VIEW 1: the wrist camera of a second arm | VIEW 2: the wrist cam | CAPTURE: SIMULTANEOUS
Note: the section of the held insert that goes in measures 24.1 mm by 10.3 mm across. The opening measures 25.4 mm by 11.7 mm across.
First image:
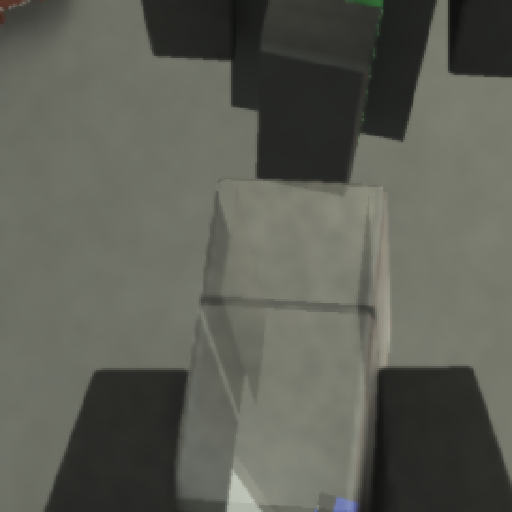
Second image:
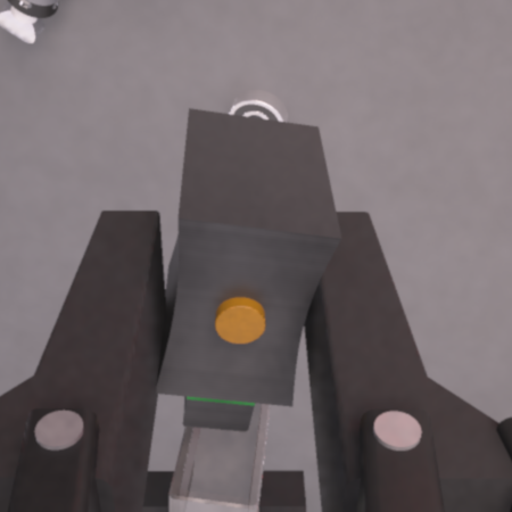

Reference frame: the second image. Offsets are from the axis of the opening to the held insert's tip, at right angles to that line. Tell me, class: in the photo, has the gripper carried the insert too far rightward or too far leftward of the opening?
It has carried it too far leftward.

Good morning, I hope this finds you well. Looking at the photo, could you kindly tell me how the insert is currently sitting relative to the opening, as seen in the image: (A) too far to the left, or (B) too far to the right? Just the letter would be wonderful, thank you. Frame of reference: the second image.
A

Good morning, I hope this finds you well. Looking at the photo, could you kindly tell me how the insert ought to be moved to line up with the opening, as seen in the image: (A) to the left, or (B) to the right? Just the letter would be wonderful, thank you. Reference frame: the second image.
B

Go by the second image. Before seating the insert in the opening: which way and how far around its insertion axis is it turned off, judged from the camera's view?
counterclockwise 8°

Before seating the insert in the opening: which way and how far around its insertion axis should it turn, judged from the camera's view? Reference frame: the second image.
clockwise 8°

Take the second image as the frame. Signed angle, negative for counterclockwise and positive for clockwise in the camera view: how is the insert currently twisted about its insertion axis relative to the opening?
-8°

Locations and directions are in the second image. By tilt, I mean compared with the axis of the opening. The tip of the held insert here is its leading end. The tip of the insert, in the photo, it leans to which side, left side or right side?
left
